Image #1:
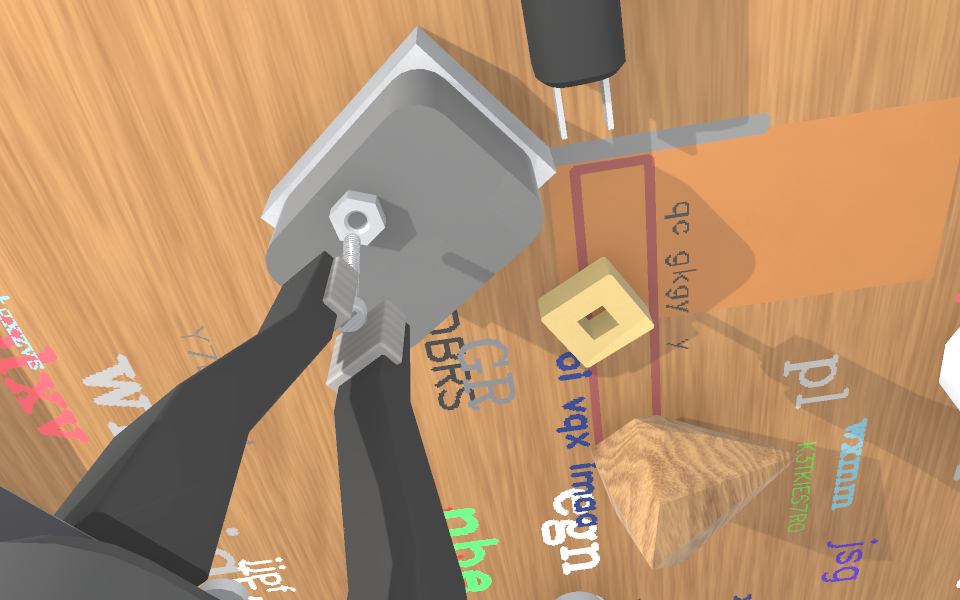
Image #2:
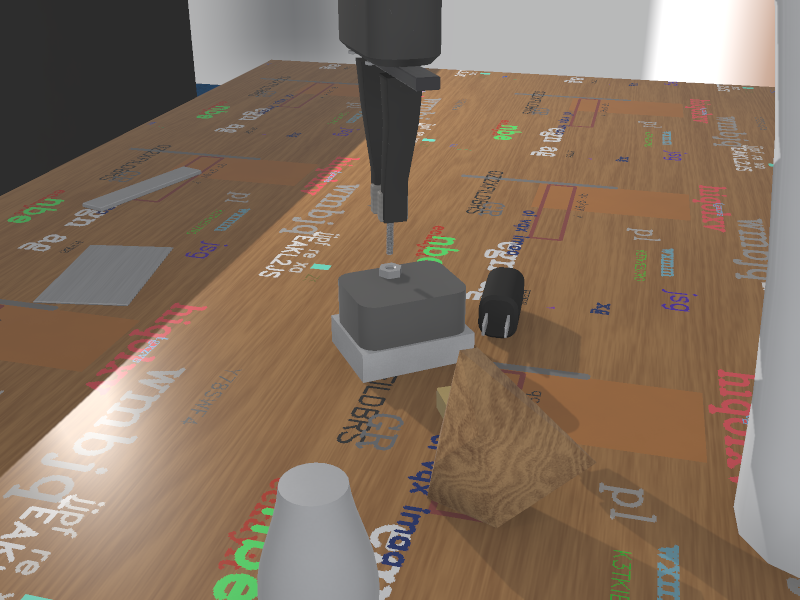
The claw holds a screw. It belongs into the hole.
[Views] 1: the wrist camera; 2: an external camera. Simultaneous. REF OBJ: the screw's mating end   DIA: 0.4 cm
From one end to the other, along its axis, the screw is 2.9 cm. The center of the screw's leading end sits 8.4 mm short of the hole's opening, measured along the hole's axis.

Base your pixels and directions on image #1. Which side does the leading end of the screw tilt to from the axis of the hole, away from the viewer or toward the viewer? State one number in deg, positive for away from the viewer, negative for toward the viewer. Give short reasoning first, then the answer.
Leading end at (352, 239)
10 mm back along its center line: (350, 265)
If it were straight, that would be at (347, 262)
The difference has a component of 2.2 px away from the viewer
At about 3.81 px/mm, that's 2.2 / 3.81 = 0.6 mm
Its back end leans asin(0.6 / 10) = 3° that way, so its leading end points toward the viewer
So: -3
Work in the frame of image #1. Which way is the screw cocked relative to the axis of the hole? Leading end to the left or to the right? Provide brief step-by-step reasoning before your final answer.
Leading end at (352, 239)
10 mm back along its center line: (350, 265)
If it were straight, that would be at (347, 262)
The difference has a component of 3.3 px to the right
At about 4.58 px/mm, that's 3.3 / 4.58 = 0.7 mm
Its back end leans asin(0.7 / 10) = 4° that way, so its leading end points to the left
So: Left
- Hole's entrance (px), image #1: (357, 222)
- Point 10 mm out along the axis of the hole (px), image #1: (353, 243)
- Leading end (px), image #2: (389, 253)
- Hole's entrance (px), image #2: (390, 267)
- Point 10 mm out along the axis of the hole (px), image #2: (390, 250)
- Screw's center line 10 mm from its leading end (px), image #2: (389, 237)
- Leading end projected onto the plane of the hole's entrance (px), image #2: (389, 267)
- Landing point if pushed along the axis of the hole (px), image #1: (355, 222)
